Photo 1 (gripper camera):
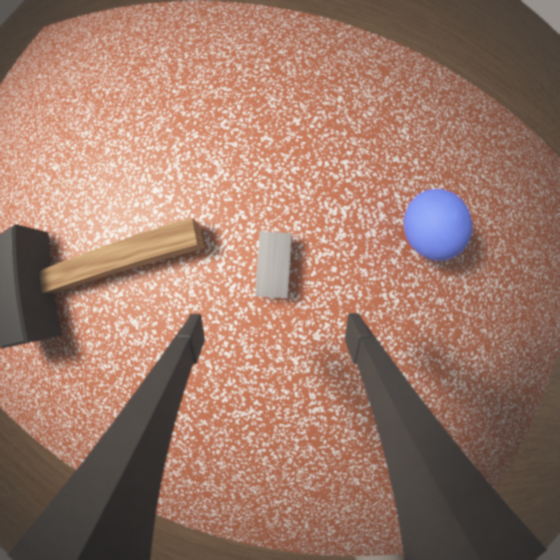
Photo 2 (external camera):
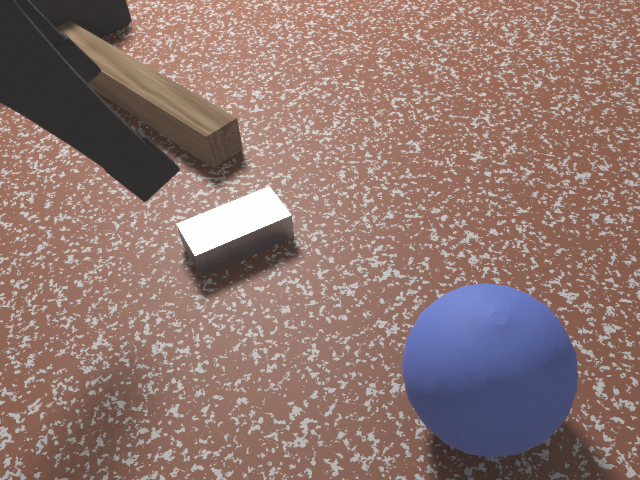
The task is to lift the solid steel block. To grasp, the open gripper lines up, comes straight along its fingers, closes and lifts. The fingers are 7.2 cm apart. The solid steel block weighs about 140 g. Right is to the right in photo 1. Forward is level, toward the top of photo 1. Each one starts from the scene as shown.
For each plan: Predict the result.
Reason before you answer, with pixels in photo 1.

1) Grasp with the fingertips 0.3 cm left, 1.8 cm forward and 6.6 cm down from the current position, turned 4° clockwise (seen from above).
Open fingertips: (222, 287) and (318, 293)
Their height above the table: 2.1 cm
Way in: clear.
Between the pads: nothing. They close 0.3 cm short of it.
Answer: The fingers miss it, and close on air.

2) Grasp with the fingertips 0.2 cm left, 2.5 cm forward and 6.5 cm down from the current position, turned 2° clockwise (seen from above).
Open fingertips: (223, 278) and (320, 282)
Their height above the table: 2.2 cm
Way in: clear.
Between the pads: nothing. They close 0.5 cm short of it.
Answer: The fingers miss it, and close on air.

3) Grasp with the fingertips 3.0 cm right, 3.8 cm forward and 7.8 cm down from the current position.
Open fingertips: (267, 263) and (356, 264)
Their height above the table: 0.9 cm
Way in: a finger hits the solid steel block at (260, 278).
Answer: A finger hits the solid steel block on the way in.
